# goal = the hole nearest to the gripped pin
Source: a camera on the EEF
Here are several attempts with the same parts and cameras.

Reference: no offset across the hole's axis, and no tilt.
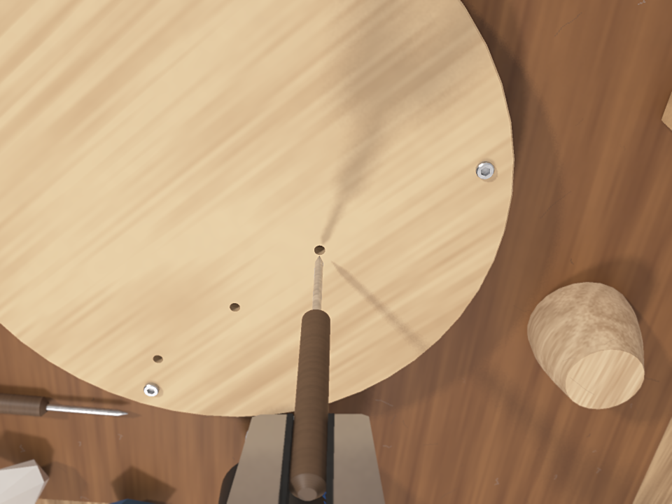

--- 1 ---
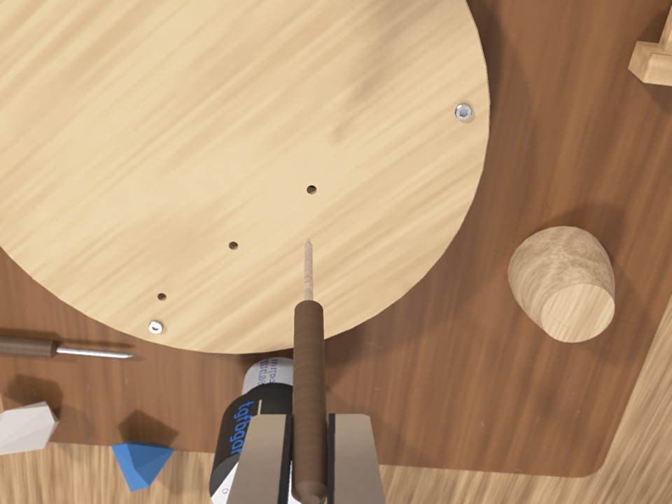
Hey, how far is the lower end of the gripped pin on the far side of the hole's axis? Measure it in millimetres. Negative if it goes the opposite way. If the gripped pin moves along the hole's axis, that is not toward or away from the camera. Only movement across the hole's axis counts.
1.4
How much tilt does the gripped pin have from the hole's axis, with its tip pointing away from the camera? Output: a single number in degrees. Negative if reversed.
-5
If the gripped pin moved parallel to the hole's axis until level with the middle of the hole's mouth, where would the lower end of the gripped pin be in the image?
(311, 194)

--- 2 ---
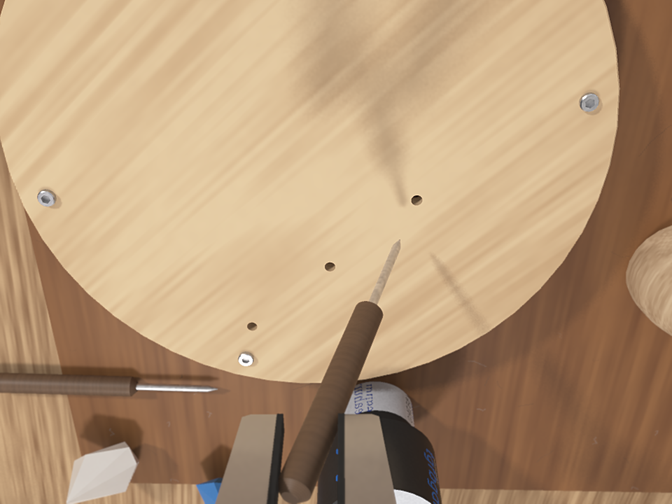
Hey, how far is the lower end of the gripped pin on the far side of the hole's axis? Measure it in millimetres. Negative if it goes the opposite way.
5.9
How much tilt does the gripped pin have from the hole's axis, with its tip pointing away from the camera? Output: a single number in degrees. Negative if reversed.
-3
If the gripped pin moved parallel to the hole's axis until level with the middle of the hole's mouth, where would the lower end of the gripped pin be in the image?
(397, 223)

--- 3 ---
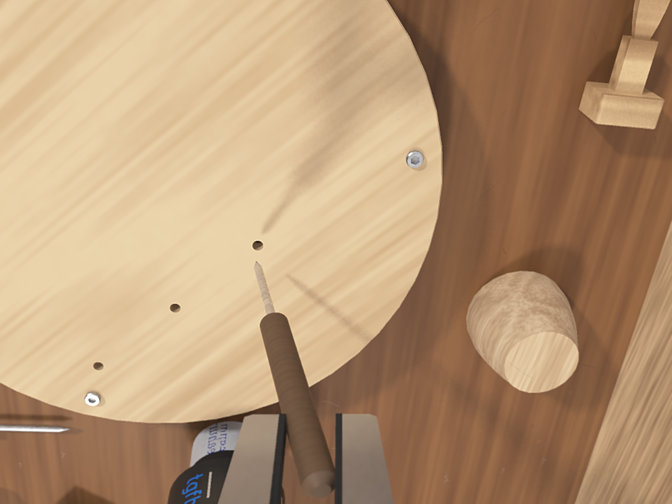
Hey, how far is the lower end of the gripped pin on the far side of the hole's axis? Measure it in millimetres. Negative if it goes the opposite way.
0.9
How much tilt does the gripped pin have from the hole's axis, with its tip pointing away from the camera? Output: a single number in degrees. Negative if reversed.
-1
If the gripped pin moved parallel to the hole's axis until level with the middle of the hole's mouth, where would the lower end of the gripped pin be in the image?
(256, 248)

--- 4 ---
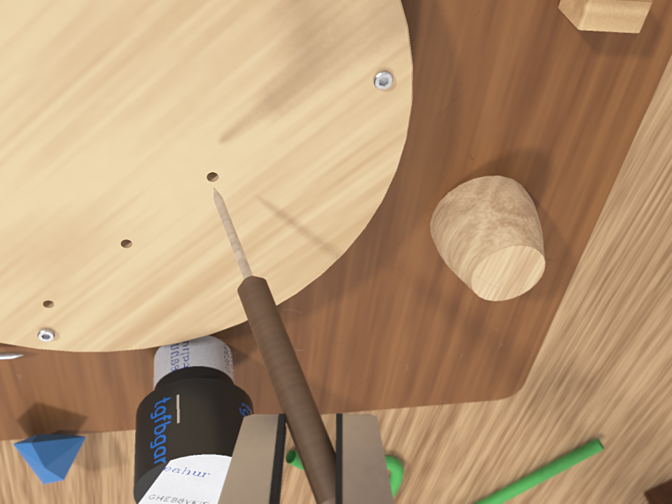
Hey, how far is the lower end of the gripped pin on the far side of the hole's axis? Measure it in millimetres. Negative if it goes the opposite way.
-4.1
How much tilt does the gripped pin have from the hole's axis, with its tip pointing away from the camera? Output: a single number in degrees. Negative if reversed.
-14
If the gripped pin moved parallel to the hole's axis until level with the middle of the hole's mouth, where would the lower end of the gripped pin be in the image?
(211, 163)

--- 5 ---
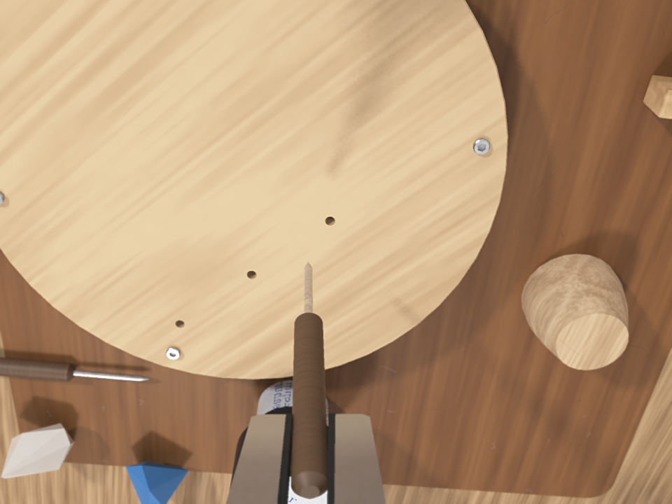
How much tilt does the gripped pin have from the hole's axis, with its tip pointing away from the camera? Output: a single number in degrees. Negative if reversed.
2
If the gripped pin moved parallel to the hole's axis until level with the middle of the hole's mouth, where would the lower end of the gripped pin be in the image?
(311, 220)

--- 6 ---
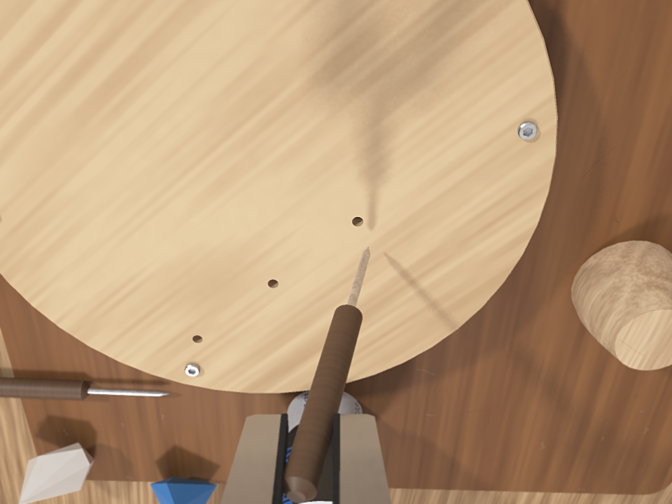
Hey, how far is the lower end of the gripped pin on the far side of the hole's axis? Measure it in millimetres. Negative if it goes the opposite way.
5.4
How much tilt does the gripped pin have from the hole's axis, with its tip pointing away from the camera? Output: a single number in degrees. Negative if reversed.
0
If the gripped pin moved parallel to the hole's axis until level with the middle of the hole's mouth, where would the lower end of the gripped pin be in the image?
(367, 238)
